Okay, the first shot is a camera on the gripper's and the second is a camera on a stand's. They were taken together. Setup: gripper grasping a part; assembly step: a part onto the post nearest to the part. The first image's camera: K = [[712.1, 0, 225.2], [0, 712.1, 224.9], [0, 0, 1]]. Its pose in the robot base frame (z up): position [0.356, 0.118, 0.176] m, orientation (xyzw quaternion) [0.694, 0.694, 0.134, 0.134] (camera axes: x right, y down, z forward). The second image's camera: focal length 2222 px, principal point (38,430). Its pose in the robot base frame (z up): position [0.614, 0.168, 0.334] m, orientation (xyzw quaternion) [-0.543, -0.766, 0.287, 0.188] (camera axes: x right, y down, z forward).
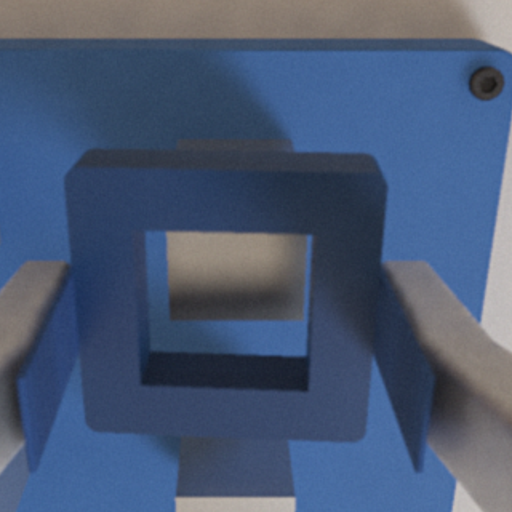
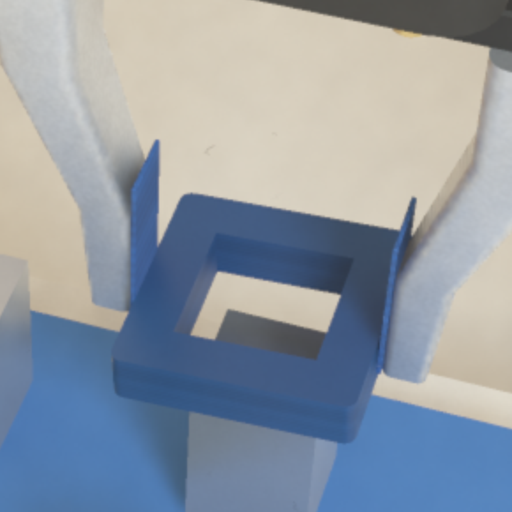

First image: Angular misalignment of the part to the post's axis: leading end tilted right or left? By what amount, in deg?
Right, 4 degrees
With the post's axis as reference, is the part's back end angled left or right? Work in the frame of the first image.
Left
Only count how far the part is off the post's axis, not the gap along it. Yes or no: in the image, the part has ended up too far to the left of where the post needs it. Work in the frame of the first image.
Yes
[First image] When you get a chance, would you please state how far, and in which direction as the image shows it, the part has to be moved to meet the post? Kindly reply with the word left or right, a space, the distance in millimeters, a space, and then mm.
right 1.3 mm
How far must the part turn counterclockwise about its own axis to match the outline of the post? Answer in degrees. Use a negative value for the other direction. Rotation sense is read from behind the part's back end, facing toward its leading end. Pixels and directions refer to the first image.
0
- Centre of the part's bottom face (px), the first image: (227,283)
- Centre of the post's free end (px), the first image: (237,259)
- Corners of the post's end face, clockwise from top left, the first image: (165,193), (309,193), (303,320), (169,320)
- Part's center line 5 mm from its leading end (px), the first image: (225,302)
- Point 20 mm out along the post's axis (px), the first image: (239,333)
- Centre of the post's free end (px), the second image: (271,368)
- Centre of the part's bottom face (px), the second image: (265,333)
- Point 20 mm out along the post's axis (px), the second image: (278,274)
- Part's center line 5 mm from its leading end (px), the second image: (265,309)
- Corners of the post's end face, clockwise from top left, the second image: (227,308), (350,338), (316,430), (190,398)
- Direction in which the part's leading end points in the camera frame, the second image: [0.08, 0.66, 0.75]
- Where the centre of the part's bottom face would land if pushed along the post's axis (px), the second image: (262,366)
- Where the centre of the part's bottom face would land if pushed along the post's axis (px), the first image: (227,260)
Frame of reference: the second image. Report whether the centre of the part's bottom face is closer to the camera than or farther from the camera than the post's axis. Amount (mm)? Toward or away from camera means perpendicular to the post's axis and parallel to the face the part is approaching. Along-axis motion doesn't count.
Farther, 0.2 mm
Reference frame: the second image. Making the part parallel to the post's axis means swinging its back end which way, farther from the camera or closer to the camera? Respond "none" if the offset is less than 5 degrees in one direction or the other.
none
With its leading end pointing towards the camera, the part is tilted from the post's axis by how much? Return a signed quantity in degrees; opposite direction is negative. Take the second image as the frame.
1
